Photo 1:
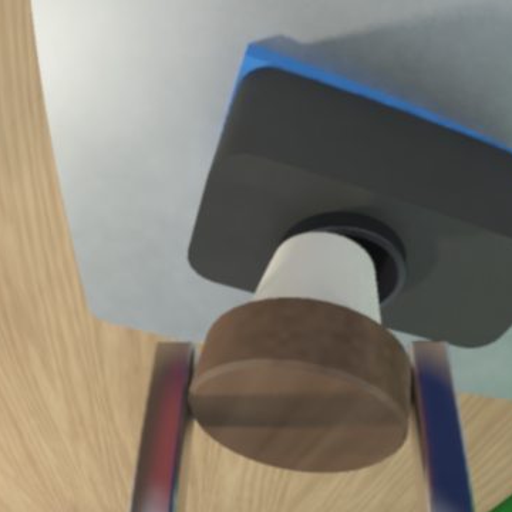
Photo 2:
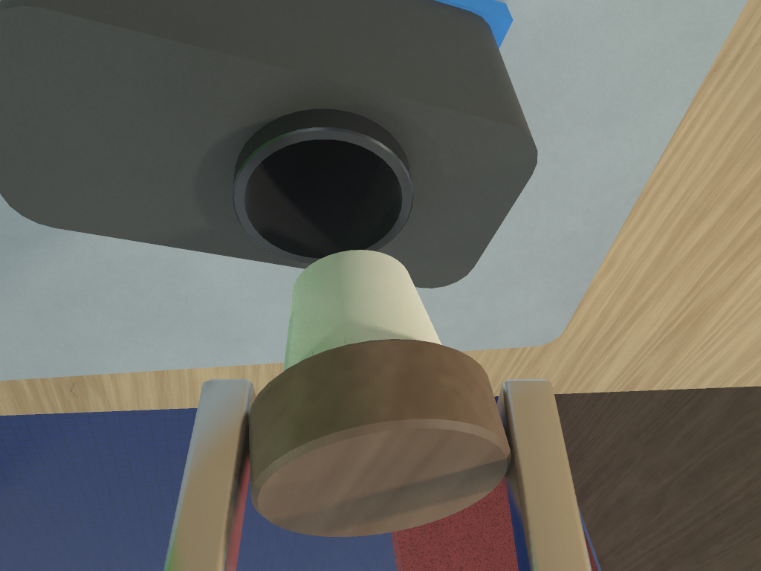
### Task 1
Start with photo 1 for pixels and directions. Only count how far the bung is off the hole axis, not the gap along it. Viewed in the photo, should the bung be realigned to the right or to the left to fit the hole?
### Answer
Right

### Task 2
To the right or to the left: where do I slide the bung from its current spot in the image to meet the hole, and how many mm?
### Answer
To the right, 4.6 mm

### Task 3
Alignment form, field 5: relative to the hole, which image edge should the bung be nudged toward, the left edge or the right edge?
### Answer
Right edge

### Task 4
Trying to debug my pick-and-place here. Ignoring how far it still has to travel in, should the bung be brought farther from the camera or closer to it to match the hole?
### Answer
Farther

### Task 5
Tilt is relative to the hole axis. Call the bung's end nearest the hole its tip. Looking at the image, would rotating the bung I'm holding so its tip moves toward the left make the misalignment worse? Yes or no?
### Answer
No

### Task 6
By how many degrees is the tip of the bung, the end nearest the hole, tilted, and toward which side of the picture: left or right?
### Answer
4° to the right
